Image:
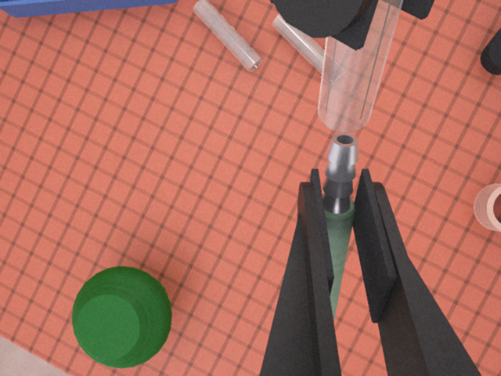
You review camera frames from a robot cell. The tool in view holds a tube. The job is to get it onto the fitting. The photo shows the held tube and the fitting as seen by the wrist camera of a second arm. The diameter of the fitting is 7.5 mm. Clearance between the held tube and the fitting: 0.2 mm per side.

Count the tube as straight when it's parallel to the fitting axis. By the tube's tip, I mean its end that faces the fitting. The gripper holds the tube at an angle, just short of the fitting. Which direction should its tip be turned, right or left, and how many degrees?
Right, 2 degrees

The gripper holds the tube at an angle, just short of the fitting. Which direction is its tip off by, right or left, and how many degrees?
Left, 2 degrees

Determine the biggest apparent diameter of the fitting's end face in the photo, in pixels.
26

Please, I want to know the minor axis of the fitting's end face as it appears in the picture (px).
14

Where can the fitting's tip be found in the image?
(345, 139)

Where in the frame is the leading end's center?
(343, 112)

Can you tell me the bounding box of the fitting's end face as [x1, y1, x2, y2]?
[332, 132, 358, 146]

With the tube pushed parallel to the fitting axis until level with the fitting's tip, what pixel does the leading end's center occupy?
(340, 137)

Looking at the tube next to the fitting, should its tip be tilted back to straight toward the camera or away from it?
Its tip should be tilted back toward the camera.

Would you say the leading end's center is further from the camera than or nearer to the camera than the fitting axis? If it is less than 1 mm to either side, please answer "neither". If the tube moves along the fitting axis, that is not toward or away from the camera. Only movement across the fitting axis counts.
neither
